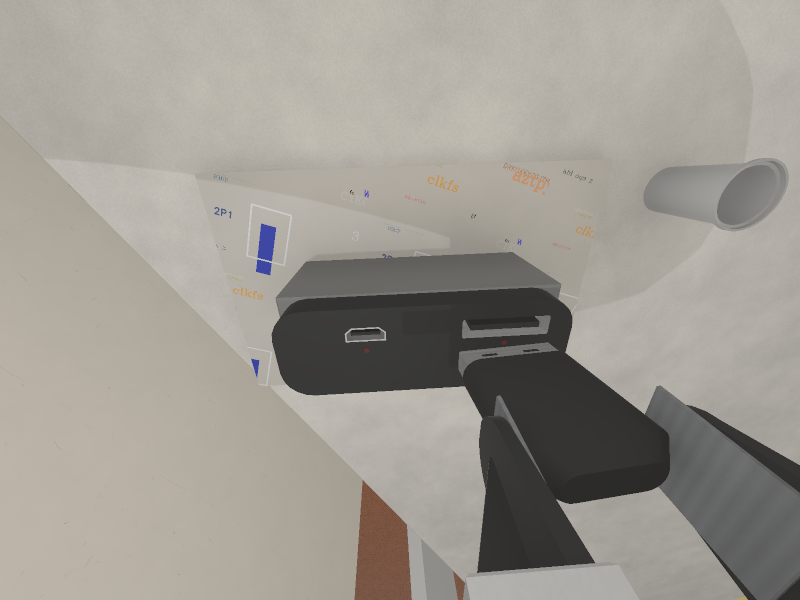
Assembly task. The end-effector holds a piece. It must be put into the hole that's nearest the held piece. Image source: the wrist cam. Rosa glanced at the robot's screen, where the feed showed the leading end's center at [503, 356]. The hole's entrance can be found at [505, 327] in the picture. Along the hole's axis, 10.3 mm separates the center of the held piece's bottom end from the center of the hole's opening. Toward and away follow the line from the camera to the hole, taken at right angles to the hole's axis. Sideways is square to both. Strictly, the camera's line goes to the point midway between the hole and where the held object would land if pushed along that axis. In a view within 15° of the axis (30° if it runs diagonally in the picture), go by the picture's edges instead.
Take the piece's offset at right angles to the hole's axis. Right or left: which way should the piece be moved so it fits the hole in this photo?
right

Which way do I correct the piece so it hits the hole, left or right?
right

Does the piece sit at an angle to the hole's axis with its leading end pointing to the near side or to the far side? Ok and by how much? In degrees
1° to the far side

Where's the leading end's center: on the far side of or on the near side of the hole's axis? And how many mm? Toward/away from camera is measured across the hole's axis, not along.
2.4 mm to the far side

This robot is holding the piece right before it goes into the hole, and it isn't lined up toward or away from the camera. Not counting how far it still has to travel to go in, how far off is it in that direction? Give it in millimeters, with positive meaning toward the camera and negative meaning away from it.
-2.4 mm

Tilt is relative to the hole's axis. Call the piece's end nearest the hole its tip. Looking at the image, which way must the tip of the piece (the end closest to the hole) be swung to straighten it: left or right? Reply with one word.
right

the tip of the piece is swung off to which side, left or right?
left
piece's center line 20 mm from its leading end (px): [535, 392]
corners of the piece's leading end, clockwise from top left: [458, 351], [548, 341], [545, 360], [458, 370]
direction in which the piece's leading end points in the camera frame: [-0.13, -0.35, 0.93]
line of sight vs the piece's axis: 41°
